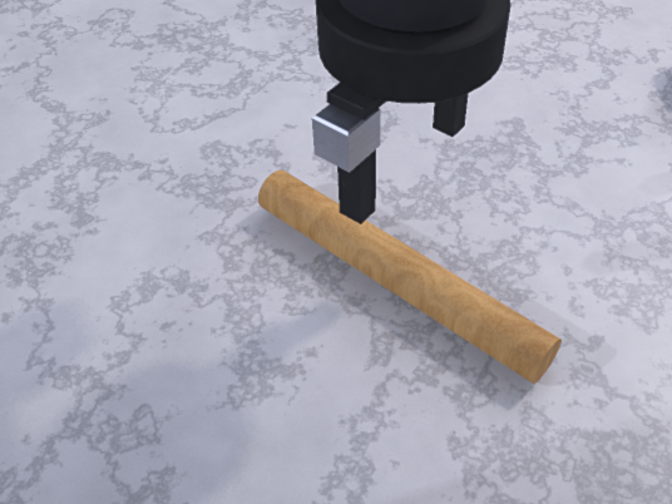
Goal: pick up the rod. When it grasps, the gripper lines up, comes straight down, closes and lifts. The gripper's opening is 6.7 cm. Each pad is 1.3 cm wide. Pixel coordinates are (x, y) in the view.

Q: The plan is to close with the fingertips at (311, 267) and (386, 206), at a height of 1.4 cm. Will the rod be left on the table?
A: No
